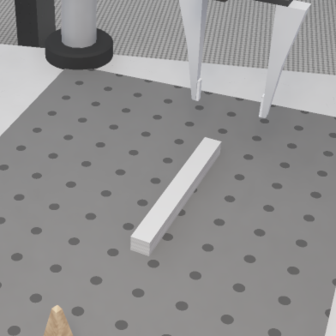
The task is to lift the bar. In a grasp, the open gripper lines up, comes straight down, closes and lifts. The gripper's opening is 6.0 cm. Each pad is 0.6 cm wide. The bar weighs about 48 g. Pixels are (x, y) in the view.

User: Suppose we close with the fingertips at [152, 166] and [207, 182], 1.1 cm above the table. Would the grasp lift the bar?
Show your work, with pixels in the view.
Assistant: Way in: clear.
The fingers overlap it by 0.5 cm from their tips.
Width at the pads: 1.8 cm
Once gripped, the pads press on it head-on.
Weight: about 48 g
Center of mass: [179, 191], 2.3 cm horizontally from the middle of where it's gripped
The pads can hold that.
Answer: Yes
